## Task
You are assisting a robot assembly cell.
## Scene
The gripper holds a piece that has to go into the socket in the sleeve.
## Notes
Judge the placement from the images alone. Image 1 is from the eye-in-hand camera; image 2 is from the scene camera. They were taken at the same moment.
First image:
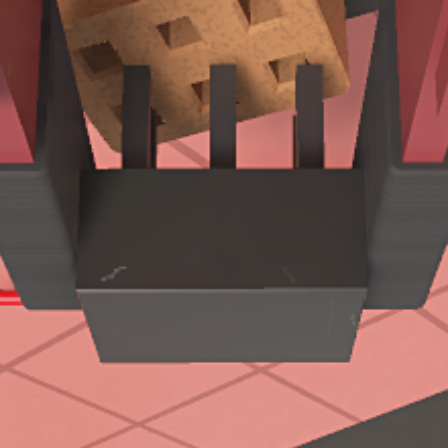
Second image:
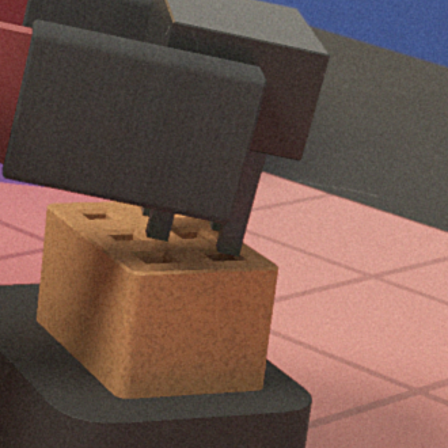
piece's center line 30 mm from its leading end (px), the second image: (230, 52)
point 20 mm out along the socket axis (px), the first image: (196, 182)
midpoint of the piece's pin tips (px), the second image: (186, 221)

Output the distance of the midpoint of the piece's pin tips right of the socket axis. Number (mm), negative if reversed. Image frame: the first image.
+4.0

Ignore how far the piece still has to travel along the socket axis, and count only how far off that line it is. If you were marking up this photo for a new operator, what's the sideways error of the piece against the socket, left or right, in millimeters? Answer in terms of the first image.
Right, 4.0 mm
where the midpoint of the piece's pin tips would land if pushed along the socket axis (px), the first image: (223, 90)
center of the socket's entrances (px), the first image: (195, 67)

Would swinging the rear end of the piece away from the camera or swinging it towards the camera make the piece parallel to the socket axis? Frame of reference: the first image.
towards

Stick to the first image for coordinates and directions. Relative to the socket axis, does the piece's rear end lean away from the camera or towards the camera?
away
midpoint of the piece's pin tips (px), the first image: (223, 98)
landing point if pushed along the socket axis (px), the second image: (185, 229)
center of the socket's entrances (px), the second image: (158, 233)

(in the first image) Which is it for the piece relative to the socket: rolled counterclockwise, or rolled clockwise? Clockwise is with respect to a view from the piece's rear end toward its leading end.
clockwise

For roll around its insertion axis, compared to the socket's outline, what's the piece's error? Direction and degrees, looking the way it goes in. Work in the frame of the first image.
Clockwise 21°

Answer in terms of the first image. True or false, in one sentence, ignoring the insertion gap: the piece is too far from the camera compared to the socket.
True, it is too far from the camera.

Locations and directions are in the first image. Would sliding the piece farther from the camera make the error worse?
Yes

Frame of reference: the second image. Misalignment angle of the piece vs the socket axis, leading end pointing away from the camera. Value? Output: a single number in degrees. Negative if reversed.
0
